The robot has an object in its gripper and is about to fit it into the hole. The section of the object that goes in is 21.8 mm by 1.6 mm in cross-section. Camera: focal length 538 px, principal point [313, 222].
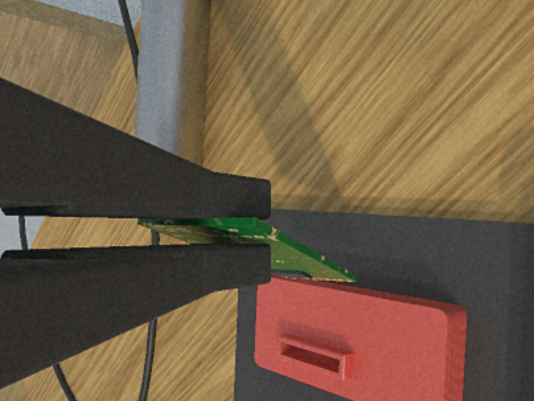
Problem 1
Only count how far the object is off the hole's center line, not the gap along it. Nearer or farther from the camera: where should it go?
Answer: farther
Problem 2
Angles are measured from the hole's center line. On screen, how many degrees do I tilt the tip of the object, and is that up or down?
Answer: 7°, up
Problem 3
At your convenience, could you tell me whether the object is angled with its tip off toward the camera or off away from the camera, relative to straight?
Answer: Away
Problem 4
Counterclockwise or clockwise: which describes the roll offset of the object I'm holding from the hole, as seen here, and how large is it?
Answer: Counterclockwise, 5°.
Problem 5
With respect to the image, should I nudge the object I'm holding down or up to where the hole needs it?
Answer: down
